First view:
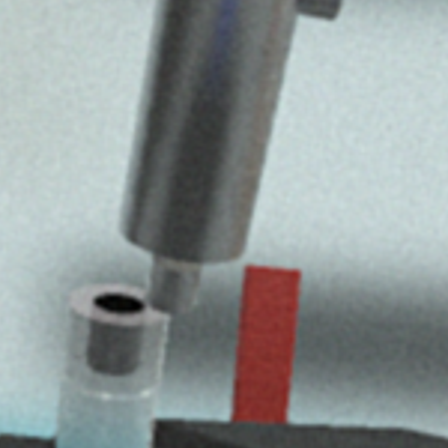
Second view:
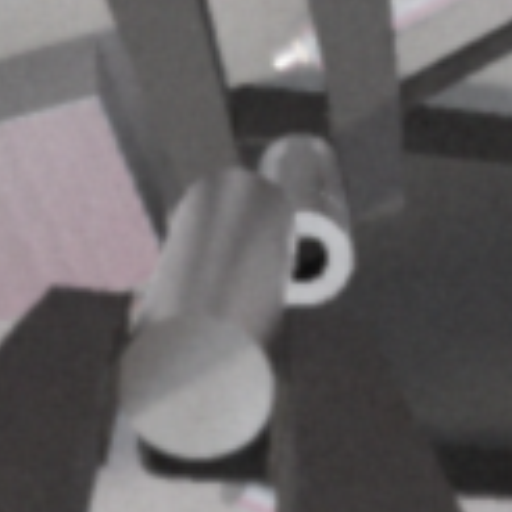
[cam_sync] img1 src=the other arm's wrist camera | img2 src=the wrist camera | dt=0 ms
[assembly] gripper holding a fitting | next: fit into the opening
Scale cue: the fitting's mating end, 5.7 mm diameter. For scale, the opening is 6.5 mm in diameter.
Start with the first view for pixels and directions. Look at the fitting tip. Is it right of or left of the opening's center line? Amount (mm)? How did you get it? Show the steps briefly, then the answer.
Tip at (168, 304), opening at (119, 303)
Gap along the axis ≈ 4.8 mm
Pushed straight in, it lands at (163, 343)
Its miss has a component of 48.6 px right
Scale that way ≈ 8.63 px/mm
Offset = 48.6 / 8.63 = 5.6 mm
Answer: 5.6 mm right

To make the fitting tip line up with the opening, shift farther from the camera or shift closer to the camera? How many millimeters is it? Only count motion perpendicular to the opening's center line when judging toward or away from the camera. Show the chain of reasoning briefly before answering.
The first view: tip at (168, 304), opening at (119, 303)
The second view: tip at (242, 206), opening at (303, 258)
Let g be the gap along the axis, d the offset away from the first view's camera, and s the offset to the right in the first view
s ≈ 5.6 mm
In the first view it looks 0.6 mm out along the axis: 0.92 g + 0.39 d - 0.01 s = 0.6
In the second view it looks -6.5 mm out along the axis: 0.34 g + 0.93 d + 0.15 s = -6.5
Solving: g = 4.8 mm, d = -9.6 mm
Answer: 9.6 mm farther

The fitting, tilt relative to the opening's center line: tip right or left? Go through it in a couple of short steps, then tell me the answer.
Tip at (168, 304)
30 mm back along its center line: (222, 31)
If it were straight, that would be at (206, 28)
The difference has a component of 16.0 px right
At about 10.08 px/mm, that's 16.0 / 10.08 = 1.6 mm
Its tail end leans asin(1.6 / 30) = 3° that way, so its tip points left
Answer: Left
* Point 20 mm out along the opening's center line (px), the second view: (304, 319)
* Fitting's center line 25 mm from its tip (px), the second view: (223, 278)
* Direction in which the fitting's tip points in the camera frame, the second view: [0.05, -0.35, 0.94]
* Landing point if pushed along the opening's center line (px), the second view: (242, 194)

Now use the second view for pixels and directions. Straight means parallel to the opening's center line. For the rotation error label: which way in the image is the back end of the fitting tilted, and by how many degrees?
Left, 3°

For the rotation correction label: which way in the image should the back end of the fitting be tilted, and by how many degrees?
Right, 3°
